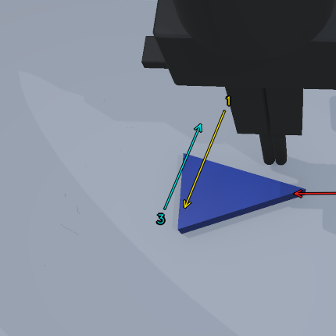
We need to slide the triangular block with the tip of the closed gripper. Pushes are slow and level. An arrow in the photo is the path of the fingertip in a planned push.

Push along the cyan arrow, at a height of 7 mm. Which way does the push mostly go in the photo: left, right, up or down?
up

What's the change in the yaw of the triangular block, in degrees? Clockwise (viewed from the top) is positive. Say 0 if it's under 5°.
15
